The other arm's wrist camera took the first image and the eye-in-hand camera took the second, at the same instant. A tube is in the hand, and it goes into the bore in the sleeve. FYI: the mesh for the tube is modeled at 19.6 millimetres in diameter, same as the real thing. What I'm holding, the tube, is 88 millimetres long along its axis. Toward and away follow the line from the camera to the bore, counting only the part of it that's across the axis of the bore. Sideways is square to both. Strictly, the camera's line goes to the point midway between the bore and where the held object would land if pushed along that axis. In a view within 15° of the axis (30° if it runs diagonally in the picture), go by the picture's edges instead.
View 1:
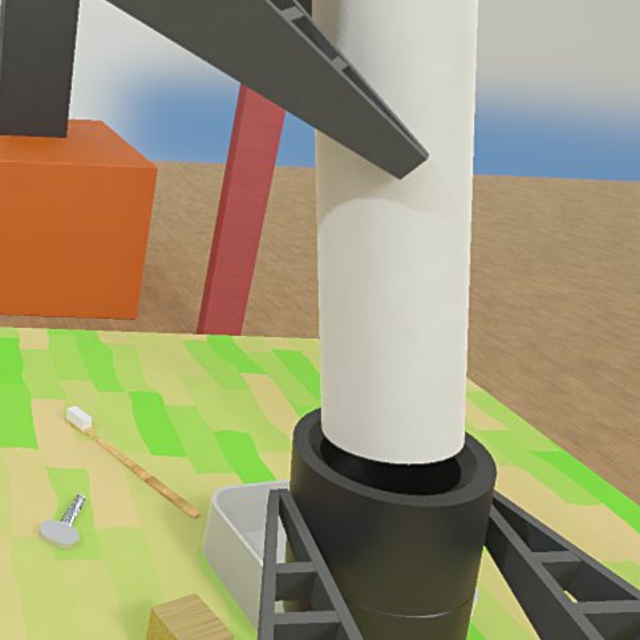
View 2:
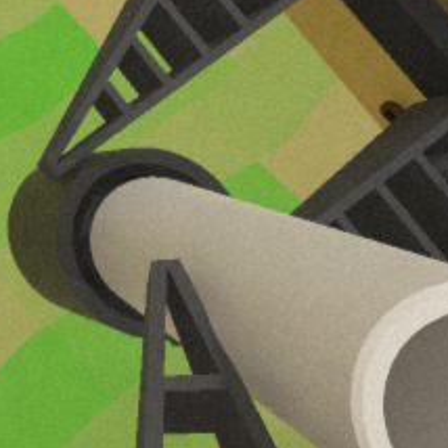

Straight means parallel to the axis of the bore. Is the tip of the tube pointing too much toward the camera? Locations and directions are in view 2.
No
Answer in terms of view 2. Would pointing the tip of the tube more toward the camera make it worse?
No
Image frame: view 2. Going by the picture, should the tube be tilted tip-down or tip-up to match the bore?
tip-down
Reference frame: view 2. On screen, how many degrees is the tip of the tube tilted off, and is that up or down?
6°, up
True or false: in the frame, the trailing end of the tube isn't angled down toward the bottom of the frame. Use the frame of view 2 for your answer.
False
